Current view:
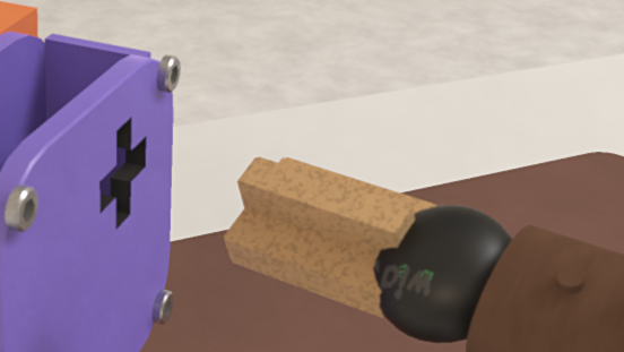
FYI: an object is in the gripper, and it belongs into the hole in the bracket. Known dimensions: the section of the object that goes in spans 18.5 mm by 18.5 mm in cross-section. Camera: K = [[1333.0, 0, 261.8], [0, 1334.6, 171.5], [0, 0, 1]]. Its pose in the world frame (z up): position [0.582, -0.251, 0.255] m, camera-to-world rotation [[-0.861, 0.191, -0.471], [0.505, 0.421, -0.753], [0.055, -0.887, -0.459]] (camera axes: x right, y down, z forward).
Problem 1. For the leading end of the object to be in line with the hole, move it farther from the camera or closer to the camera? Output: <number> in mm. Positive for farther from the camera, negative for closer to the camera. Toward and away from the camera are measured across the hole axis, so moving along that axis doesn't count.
15
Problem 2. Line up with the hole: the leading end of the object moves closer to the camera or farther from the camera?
farther
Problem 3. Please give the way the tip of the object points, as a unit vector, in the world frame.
[0.45, -0.89, -0.01]
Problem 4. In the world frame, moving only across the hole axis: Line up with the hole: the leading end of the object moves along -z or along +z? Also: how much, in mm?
-z, 7 mm
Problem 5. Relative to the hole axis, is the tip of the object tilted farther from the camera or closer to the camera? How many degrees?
farther, 12.1°
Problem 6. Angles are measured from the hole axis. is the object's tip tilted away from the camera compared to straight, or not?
yes
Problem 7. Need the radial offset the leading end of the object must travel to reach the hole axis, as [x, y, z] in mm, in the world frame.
[-10.1, -8.6, -6.7]
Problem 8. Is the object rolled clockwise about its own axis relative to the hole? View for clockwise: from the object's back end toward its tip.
no
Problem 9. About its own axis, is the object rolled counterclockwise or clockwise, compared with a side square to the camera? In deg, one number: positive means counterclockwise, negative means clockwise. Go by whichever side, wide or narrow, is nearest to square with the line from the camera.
-34.5
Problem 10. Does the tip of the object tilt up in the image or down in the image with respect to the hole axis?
up
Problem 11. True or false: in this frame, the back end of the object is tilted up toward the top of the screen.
False
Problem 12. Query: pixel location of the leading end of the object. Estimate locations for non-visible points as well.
(256, 207)
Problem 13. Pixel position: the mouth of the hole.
(123, 173)
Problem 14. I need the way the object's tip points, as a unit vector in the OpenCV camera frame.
[-0.84, -0.28, 0.46]
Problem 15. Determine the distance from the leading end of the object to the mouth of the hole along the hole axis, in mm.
29 mm
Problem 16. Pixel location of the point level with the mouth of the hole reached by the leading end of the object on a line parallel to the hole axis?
(90, 171)
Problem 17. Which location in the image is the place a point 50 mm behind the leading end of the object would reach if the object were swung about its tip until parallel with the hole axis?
(577, 277)
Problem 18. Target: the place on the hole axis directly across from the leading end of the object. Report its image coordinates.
(280, 207)
